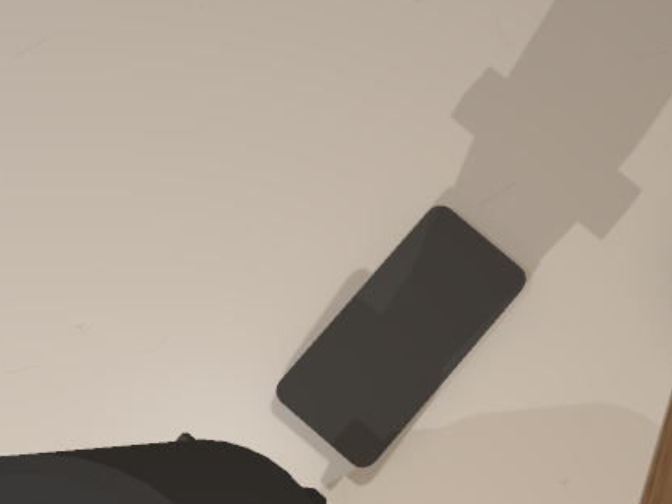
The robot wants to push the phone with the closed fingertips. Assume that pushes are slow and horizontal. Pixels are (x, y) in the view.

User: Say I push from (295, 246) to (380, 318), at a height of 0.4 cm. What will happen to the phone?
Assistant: It slides along with almost no turn.
